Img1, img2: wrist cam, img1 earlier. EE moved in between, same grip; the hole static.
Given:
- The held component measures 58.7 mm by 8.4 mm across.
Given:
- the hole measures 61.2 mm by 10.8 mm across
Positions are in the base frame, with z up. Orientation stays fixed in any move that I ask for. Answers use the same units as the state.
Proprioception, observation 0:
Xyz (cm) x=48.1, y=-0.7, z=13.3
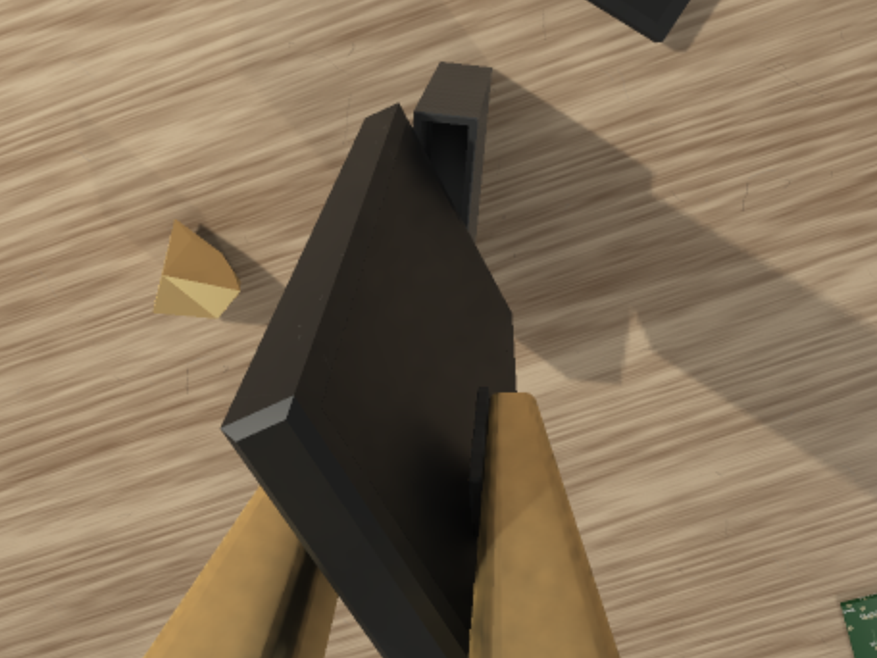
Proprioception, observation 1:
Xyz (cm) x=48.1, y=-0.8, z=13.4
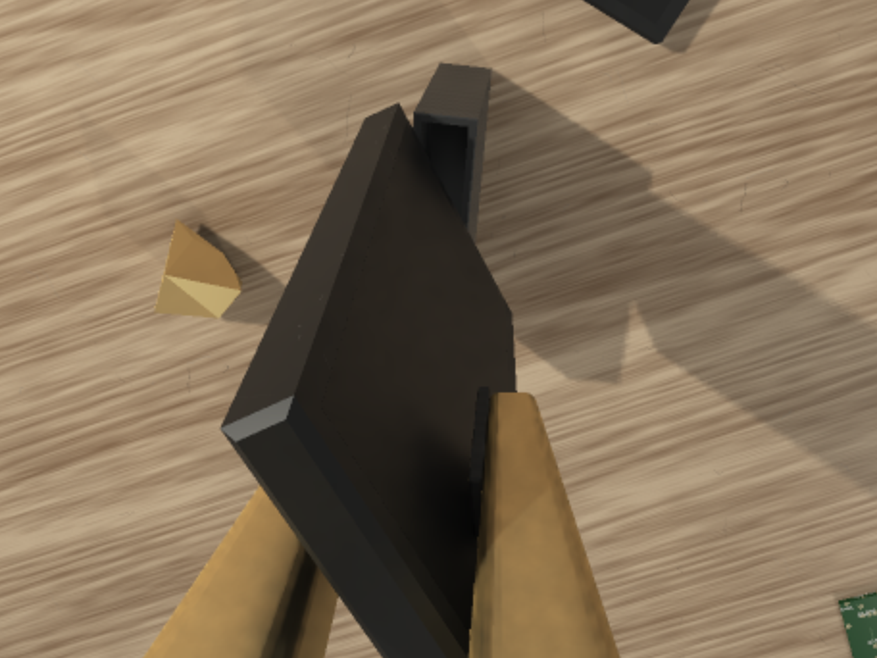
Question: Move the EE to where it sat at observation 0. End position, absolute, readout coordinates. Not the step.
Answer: x=48.1, y=-0.7, z=13.3

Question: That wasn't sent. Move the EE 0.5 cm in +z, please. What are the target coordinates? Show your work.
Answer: Now at x=48.1, y=-0.8, z=13.4
Move by x=0.0, y=0.0, z=0.5
x: 48.1 + 0.0 = 48.1
y: -0.8 + 0.0 = -0.8
z: 13.4 + 0.5 = 13.9
Final answer: x=48.1, y=-0.8, z=13.9
